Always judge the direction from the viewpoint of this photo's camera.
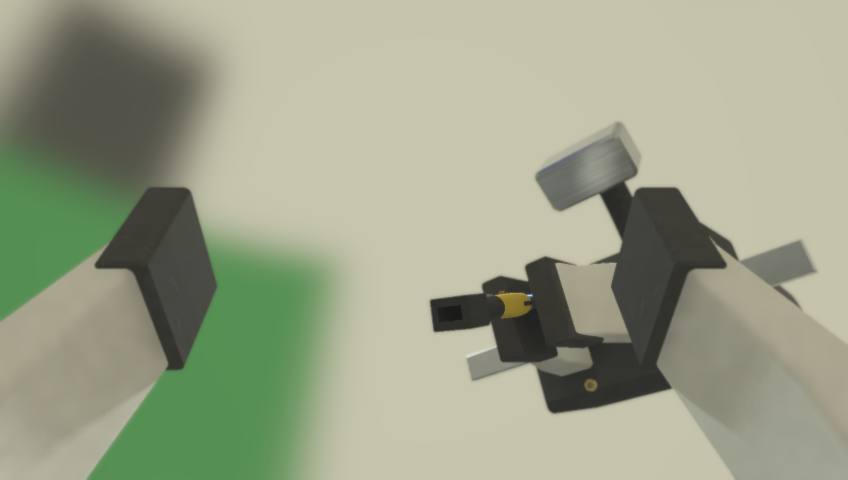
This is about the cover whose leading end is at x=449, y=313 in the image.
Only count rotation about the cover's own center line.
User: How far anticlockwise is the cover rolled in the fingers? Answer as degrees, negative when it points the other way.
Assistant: -13
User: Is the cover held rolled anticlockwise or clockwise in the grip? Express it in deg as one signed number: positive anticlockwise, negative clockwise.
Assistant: -13
